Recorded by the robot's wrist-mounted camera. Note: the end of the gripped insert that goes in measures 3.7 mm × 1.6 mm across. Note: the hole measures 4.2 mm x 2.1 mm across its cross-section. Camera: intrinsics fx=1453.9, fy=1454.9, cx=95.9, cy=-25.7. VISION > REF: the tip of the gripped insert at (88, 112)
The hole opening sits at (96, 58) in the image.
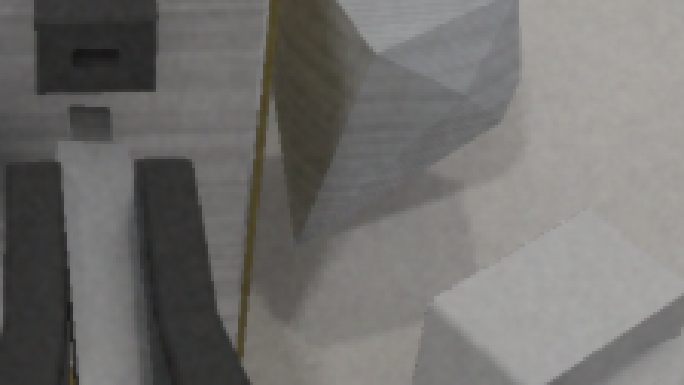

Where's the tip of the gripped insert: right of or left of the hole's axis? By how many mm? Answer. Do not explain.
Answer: Left, 1.0 mm

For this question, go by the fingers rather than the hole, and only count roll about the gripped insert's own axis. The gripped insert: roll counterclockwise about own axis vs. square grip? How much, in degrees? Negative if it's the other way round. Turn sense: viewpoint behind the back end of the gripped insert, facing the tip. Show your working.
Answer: Across its tip, its midline runs from (67, 111) to (109, 113)
Square in the fingers, that would run from (67, 113) to (109, 112)
So it's rolled about 7° clockwise
So: -7

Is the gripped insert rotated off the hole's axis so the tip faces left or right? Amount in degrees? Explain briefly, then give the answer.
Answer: Tip at (88, 112)
20 mm back along its center line: (104, 287)
If it were straight, that would be at (100, 286)
The difference has a component of 4.2 px right
At about 13.14 px/mm, that's 4.2 / 13.14 = 0.3 mm
Its back end leans asin(0.3 / 20) = 1° that way, so its tip points left
So: Left, 1 degree

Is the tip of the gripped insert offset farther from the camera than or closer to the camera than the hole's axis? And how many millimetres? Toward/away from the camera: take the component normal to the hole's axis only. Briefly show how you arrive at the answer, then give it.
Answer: Tip at (88, 112), hole at (96, 58)
Gap along the axis ≈ 2.0 mm
Pushed straight in, it lands at (87, 97)
Its miss has a component of 38.6 px farther from the camera
Scale that way ≈ 8.78 px/mm
Offset = 38.6 / 8.78 = 4.4 mm
So: Farther, 4.4 mm

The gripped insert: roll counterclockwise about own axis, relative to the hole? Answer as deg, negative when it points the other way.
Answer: -7

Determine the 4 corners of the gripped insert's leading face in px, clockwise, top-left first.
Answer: (68, 104), (110, 107), (108, 120), (66, 118)

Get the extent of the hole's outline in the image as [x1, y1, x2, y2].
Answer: [71, 48, 120, 68]

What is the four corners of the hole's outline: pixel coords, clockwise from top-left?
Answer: (71, 49), (120, 48), (120, 67), (72, 68)

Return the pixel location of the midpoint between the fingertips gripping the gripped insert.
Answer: (97, 194)

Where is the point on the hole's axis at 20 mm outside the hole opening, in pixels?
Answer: (109, 225)

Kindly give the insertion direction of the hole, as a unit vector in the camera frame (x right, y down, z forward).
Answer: [-0.05, -0.59, 0.81]
